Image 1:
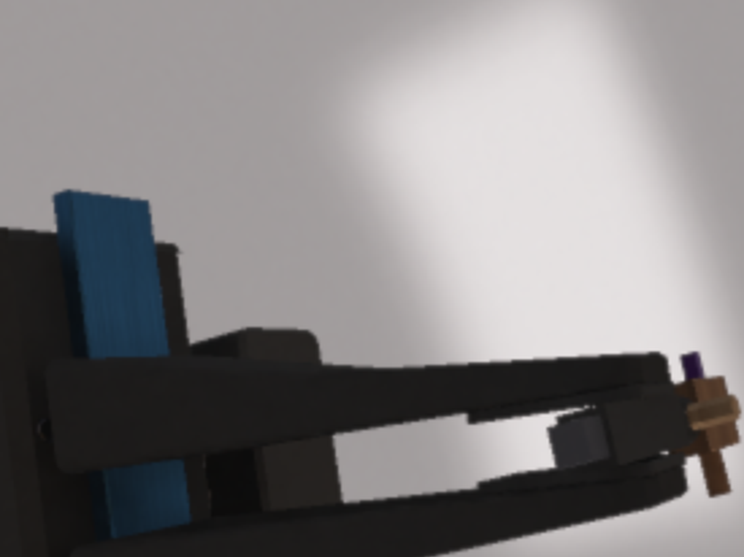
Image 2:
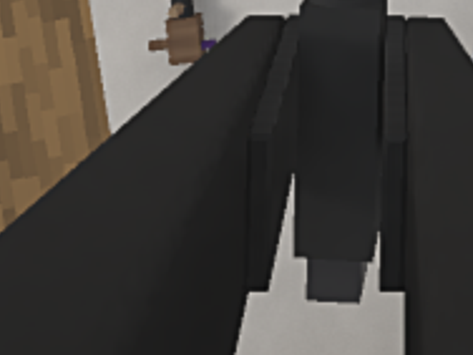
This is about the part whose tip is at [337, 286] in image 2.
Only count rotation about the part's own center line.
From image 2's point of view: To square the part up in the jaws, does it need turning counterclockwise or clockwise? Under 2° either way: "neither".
counterclockwise
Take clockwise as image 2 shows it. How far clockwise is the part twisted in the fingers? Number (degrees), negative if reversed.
5.5
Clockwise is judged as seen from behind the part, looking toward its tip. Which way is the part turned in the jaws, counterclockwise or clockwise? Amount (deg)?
clockwise, 5.5°
